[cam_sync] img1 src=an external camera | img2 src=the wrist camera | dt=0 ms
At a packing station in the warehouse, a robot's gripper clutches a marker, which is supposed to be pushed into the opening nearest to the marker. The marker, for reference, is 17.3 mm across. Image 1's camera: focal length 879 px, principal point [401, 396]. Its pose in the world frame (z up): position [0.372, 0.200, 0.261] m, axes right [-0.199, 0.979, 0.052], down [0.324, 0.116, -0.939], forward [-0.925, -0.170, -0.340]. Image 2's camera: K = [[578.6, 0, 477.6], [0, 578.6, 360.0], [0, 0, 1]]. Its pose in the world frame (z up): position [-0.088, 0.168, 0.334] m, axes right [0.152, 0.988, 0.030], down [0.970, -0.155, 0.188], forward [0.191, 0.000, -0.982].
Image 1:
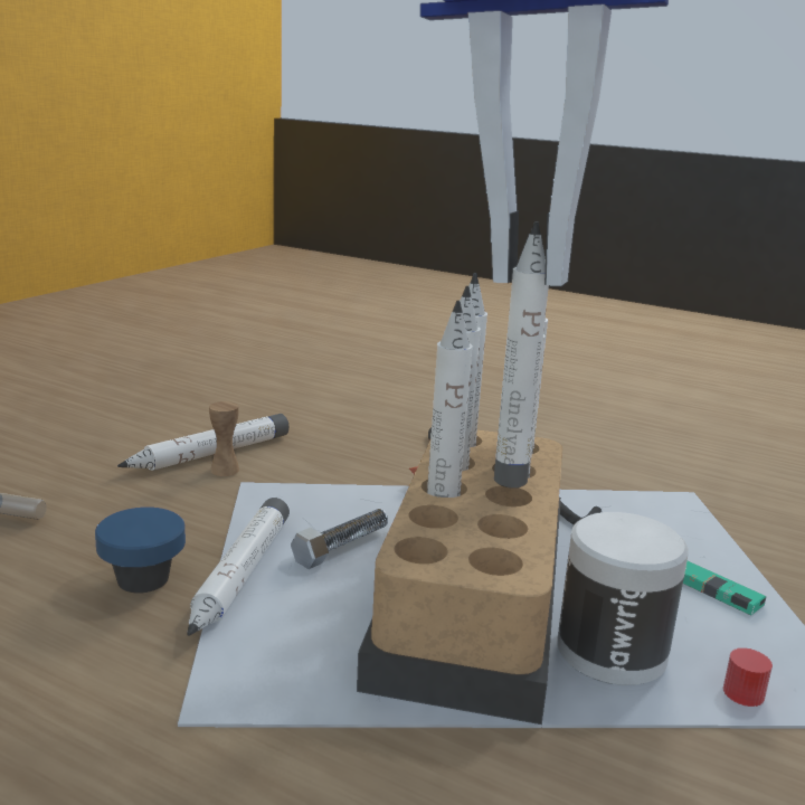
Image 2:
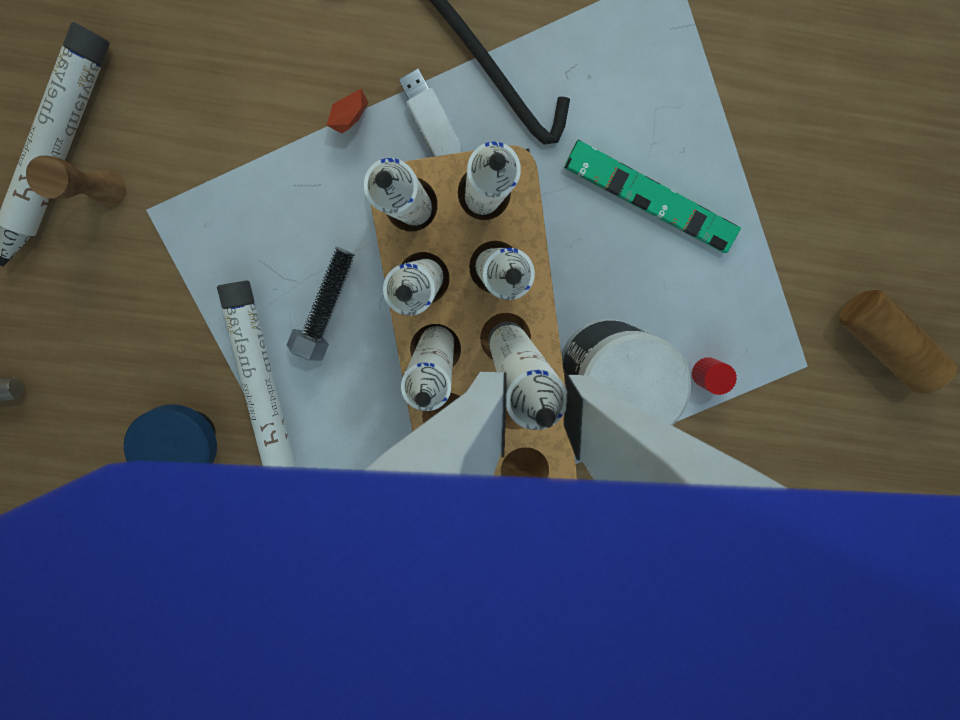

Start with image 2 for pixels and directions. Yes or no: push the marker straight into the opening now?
Yes. It's lined up and straight, so push it straight in.
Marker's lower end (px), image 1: [510, 481]
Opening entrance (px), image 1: [508, 496]
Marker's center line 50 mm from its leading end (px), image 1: [519, 390]
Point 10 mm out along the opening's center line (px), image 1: [510, 478]
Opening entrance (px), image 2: [505, 338]
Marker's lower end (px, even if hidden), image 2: [506, 339]
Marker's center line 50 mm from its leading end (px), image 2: [516, 359]
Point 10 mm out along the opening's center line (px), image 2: [507, 341]
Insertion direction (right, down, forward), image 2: [-0.03, -0.19, 0.98]
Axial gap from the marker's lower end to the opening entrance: 0.0080 m
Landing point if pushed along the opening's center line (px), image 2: [505, 337]
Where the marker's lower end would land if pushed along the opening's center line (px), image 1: [509, 495]
